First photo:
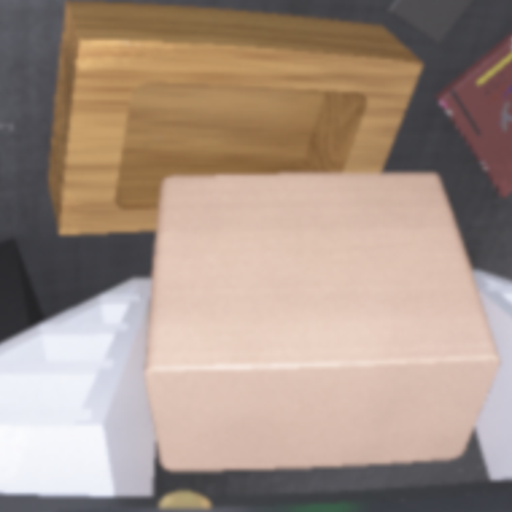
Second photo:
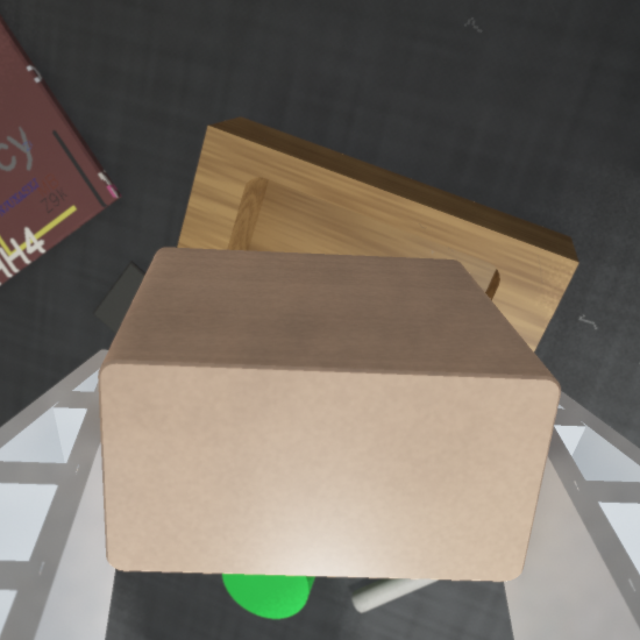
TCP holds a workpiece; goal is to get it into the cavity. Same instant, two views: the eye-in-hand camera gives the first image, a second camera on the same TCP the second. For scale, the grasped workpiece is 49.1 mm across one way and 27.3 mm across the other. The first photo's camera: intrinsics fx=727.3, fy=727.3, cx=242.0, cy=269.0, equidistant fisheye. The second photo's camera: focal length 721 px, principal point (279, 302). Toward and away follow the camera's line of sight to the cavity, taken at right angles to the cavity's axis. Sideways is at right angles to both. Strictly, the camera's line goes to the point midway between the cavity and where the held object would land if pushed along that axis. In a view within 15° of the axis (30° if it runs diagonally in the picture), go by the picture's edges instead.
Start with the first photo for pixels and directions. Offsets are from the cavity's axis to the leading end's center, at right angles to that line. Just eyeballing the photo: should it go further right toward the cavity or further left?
It should go further left.
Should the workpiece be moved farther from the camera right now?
No
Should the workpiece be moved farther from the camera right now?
No
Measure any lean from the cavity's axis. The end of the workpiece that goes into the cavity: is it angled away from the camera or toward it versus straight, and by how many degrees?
Away from the camera, 8°
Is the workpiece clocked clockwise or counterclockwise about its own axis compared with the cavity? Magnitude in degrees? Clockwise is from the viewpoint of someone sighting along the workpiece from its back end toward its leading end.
14 deg counterclockwise
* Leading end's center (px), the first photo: (300, 232)
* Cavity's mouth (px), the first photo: (243, 149)
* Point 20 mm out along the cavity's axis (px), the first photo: (278, 208)
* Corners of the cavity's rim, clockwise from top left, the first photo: (132, 82), (371, 93), (330, 204), (113, 210)
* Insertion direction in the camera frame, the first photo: [-0.33, -0.67, 0.67]
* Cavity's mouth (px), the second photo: (348, 289)
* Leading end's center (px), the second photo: (305, 332)
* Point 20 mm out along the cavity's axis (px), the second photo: (324, 324)
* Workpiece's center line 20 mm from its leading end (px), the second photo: (312, 389)
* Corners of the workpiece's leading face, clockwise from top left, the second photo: (154, 246), (465, 259), (442, 410), (156, 400)
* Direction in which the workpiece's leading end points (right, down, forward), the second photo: [-0.02, -0.36, 0.93]
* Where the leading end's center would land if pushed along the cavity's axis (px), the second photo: (340, 283)
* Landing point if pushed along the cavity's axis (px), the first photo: (251, 151)
